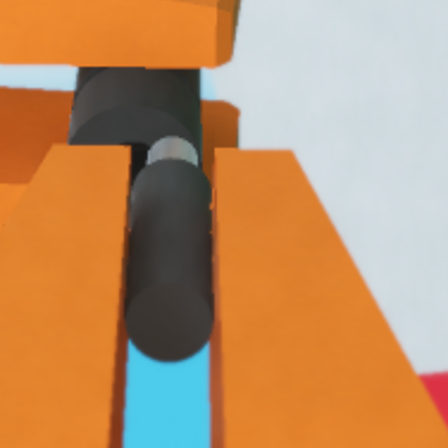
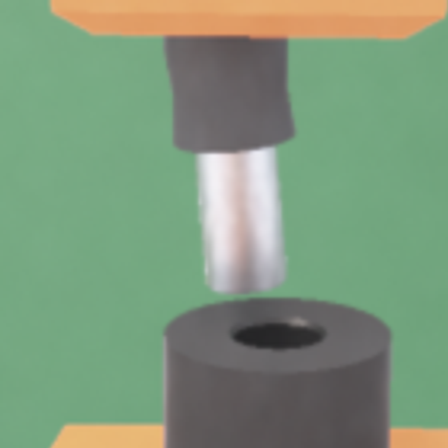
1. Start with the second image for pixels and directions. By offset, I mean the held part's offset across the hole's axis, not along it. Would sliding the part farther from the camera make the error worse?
Yes

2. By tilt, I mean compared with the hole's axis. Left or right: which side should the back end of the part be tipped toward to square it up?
Right

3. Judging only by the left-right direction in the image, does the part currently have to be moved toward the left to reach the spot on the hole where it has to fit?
No

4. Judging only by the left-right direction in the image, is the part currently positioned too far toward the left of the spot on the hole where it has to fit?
Yes

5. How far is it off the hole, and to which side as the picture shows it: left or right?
1.5 mm to the left
